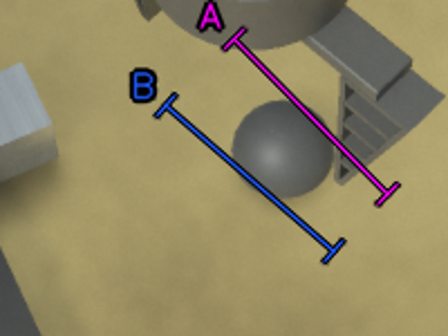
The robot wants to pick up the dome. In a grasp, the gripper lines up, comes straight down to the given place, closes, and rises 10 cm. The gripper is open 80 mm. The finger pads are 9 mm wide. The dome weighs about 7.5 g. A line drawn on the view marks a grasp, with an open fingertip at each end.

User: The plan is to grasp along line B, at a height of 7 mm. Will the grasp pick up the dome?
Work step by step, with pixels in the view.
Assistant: Open fingertips: (165, 105) and (333, 251)
Way in: clear.
The fingers overlap it by 5 mm from their tips.
They only catch its edge, so the first finger pushes it aside.
Answer: No
